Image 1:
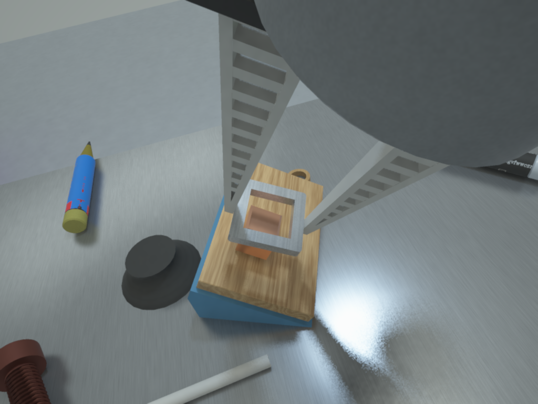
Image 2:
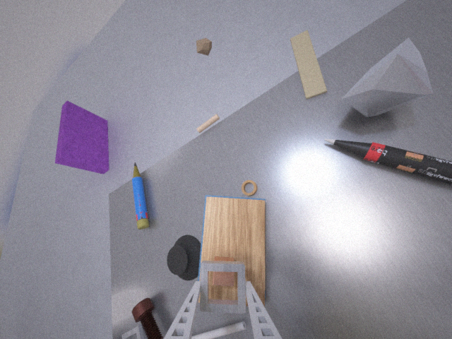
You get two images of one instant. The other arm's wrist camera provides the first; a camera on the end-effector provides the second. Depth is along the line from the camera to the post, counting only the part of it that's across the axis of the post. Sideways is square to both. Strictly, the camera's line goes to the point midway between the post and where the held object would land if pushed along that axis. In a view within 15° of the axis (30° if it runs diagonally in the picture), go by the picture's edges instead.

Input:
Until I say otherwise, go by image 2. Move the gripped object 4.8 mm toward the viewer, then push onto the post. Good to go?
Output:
No. Tilt the gripped object's tail end 4° to the right and 6° toward the viewer, pivoting on its leading end. Roll it 4° clockwise, as seen from its tail end. Then make that move, and slide it straight on.
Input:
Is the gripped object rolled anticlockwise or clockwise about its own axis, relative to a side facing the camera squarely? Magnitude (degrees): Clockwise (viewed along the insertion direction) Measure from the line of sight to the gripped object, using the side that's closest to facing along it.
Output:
anticlockwise, 9°
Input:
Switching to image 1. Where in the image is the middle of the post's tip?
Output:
(264,221)
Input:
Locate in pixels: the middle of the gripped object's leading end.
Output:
(267,218)
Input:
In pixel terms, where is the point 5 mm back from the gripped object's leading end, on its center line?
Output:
(269,213)
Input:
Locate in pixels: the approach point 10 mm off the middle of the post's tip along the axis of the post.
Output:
(270,210)
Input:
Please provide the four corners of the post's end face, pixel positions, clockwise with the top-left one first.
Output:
(253,205), (280,215), (276,237), (247,228)
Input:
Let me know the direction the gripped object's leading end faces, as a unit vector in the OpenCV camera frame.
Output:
[-0.23, 0.54, 0.81]
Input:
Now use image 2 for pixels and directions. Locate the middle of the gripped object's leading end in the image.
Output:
(223,283)
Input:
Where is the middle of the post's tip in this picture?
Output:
(223,274)
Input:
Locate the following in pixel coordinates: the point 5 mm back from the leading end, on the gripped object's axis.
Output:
(222,287)
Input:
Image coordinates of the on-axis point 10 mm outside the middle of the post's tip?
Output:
(223,278)
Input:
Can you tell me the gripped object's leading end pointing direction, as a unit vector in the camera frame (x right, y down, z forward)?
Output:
[0.07, 0.13, 0.99]
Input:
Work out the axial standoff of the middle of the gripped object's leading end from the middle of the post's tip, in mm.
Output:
8.7 mm
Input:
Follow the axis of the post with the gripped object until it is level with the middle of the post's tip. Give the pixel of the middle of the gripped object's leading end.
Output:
(223,280)
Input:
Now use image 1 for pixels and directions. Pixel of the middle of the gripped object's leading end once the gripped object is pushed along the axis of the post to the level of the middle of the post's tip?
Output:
(262,227)
